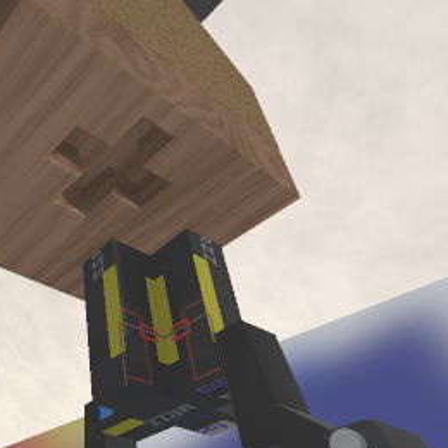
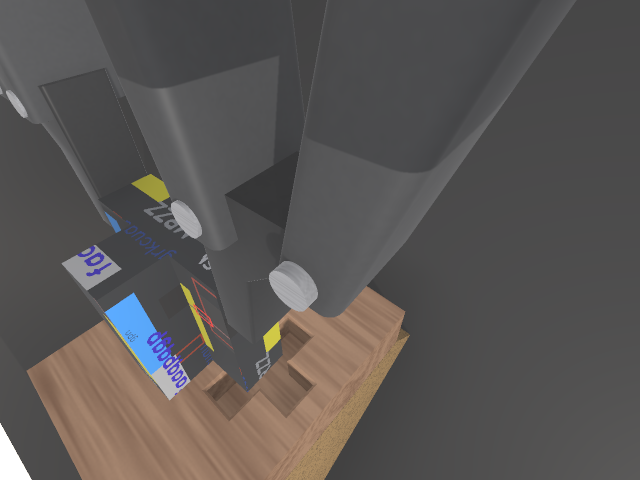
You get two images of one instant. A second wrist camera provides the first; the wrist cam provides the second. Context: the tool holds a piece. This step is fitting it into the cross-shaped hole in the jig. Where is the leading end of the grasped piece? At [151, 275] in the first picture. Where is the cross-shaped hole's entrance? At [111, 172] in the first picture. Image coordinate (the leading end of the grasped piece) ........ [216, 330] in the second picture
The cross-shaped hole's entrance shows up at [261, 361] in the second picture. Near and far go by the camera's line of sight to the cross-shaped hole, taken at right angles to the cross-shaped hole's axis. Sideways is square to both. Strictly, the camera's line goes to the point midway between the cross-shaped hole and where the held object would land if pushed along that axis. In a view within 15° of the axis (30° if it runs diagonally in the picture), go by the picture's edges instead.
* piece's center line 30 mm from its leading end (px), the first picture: [168, 376]
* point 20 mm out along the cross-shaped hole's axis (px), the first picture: [119, 222]
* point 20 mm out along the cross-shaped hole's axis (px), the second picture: [253, 332]
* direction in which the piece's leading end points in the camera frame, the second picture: [0.00, 0.72, 0.69]
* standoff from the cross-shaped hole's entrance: 33.5 mm
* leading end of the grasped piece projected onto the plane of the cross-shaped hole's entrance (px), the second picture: [238, 381]
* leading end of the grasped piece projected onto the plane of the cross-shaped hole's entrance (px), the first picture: [134, 187]
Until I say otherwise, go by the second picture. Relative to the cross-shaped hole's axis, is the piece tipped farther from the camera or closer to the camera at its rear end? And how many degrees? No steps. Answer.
farther, 1°
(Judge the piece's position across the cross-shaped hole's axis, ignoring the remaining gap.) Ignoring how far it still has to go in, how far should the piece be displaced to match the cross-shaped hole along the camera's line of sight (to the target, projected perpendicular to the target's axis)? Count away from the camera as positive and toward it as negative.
+3.3 mm
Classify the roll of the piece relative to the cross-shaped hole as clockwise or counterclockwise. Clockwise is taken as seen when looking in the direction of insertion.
counterclockwise
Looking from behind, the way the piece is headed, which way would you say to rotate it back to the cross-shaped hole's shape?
Clockwise.
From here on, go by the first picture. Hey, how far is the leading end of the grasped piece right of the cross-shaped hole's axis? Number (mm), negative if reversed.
5.9
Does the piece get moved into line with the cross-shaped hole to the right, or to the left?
left
